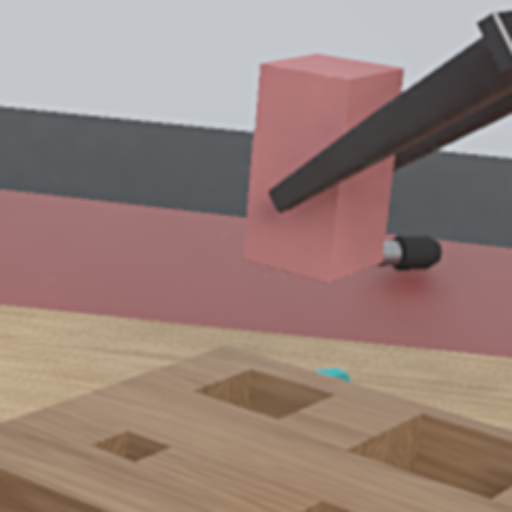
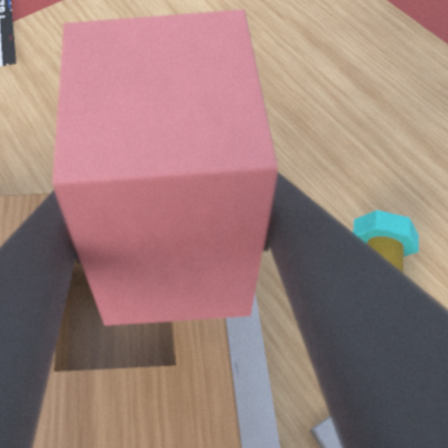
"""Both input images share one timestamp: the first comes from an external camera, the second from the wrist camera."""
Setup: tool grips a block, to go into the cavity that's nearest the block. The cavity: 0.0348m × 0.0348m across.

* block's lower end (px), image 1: (313,261)
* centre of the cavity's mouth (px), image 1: (264,392)
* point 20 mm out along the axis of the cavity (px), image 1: (269,336)
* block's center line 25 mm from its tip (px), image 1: (320,188)
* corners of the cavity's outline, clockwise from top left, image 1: (192,391), (251,368), (336,394), (278,419)
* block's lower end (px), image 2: (172,250)
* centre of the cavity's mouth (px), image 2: (114,306)
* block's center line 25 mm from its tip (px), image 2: (168,202)
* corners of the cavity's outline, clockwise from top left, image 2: (60,254), (168,248), (176,365), (53,371)
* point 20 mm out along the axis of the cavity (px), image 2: (109,280)
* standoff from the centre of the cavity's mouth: 43.6 mm
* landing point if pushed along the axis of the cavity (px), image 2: (172,313)
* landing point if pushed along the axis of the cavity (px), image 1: (300,383)
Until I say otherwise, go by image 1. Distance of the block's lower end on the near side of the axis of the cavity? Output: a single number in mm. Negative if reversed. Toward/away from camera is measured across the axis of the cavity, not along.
-13.1
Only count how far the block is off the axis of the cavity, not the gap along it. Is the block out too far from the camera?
Yes
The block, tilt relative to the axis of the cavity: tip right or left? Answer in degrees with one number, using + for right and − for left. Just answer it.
0
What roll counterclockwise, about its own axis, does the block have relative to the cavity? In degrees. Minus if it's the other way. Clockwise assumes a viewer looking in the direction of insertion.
0
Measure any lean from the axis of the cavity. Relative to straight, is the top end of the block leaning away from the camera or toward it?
It leans 2 degrees toward the camera.
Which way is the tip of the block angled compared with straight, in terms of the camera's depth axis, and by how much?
Away from the camera, 2°
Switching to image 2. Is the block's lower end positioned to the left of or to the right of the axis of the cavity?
right
